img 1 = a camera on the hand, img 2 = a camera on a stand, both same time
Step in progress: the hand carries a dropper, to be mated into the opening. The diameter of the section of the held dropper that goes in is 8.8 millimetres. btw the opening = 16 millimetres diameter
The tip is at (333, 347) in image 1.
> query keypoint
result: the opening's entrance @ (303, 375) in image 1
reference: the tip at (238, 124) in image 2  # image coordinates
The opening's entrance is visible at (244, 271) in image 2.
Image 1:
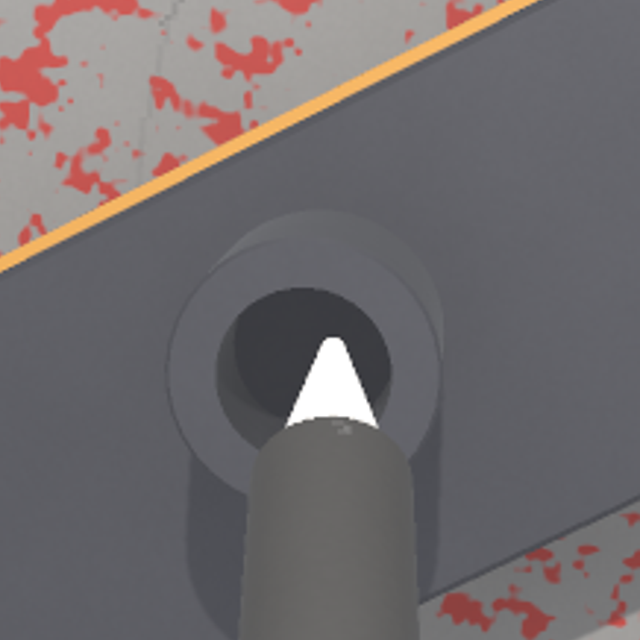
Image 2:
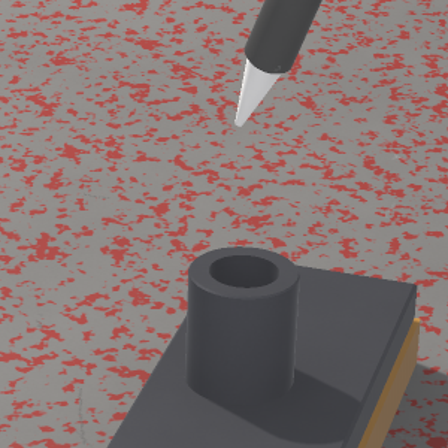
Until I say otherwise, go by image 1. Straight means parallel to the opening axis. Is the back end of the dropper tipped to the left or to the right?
right
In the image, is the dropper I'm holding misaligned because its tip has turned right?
No
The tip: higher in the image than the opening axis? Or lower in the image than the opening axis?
higher
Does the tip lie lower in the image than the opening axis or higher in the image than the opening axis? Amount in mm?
higher, 7.3 mm
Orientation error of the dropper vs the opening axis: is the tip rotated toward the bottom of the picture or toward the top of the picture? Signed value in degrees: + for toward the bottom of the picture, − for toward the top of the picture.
-21.1
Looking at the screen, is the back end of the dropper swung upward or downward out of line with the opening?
downward
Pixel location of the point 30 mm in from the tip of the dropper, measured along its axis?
(330, 577)
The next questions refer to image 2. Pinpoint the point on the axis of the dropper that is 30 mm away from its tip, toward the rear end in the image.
(285, 17)
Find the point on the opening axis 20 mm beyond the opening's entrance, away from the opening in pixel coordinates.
(248, 191)
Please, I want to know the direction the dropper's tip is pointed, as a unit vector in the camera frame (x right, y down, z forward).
[-0.34, 0.68, 0.66]
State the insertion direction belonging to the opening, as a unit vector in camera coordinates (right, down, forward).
[-0.04, 0.85, 0.52]
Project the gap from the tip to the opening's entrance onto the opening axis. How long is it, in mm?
32.4 mm
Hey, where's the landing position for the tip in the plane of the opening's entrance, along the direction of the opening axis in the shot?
(232, 254)
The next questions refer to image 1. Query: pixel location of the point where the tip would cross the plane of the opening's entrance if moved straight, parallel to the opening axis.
(351, 295)
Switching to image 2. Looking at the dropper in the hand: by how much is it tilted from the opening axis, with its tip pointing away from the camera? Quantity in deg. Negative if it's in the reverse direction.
12.2
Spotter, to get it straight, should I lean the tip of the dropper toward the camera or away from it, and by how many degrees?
Toward the camera, 12.2°
